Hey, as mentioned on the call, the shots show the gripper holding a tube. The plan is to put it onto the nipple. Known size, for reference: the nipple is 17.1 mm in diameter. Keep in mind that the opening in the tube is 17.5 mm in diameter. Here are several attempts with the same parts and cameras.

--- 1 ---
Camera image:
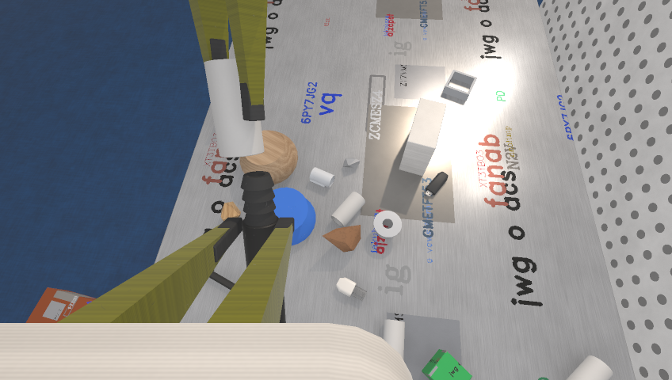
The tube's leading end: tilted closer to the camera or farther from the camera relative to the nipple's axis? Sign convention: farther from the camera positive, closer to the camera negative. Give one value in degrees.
-3.5
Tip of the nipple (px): (256, 174)
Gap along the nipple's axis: 10 mm

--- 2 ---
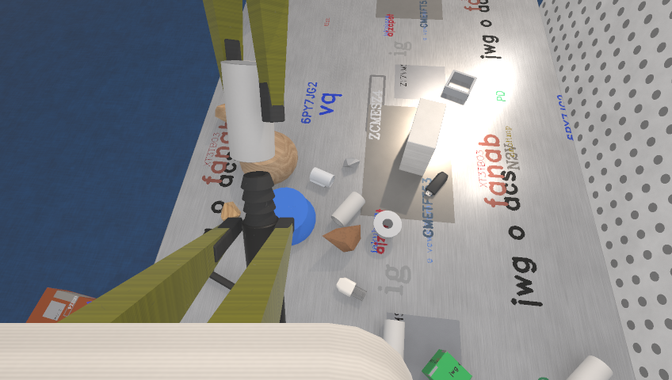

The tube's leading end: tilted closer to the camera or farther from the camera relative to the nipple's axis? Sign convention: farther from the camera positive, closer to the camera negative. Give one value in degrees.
+8.6
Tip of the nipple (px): (256, 174)
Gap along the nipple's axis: 9 mm

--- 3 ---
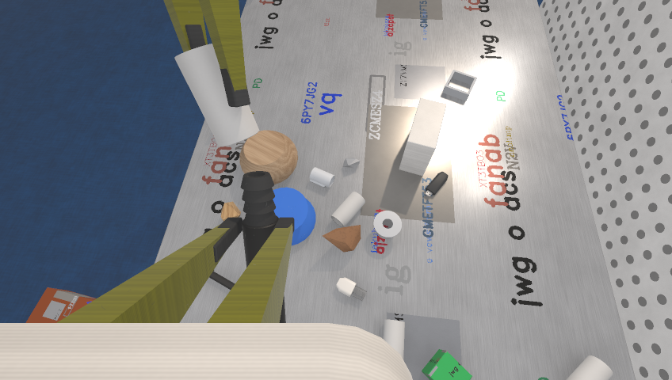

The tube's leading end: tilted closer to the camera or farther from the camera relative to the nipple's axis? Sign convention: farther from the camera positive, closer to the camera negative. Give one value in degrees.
+0.9
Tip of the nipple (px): (256, 174)
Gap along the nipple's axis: 17 mm

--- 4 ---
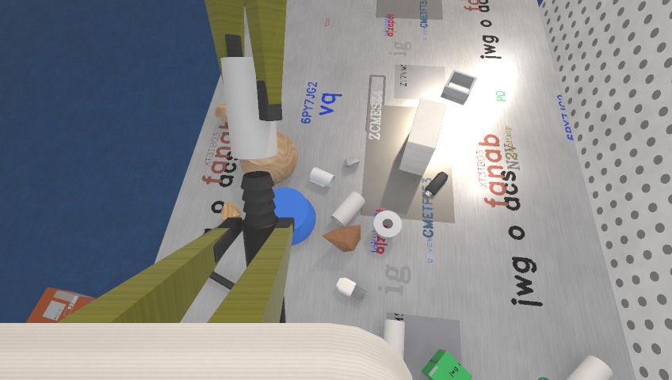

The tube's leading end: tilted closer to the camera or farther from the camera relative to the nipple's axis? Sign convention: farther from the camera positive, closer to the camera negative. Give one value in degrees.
0.0
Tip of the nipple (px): (256, 174)
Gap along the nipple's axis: 10 mm

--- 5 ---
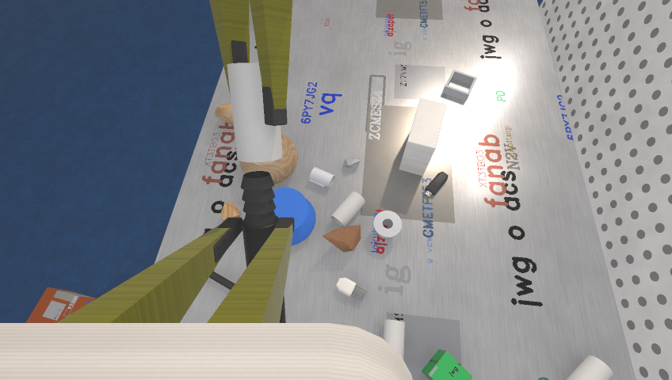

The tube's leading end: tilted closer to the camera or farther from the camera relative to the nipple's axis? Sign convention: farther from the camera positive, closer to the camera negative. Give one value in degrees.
-1.0
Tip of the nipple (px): (256, 174)
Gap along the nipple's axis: 8 mm
